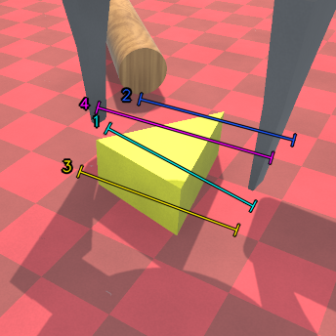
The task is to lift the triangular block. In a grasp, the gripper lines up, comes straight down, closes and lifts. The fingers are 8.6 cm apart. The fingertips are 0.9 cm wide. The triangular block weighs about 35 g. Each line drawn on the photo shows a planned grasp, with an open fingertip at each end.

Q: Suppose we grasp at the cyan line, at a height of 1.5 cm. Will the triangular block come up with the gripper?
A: Yes.
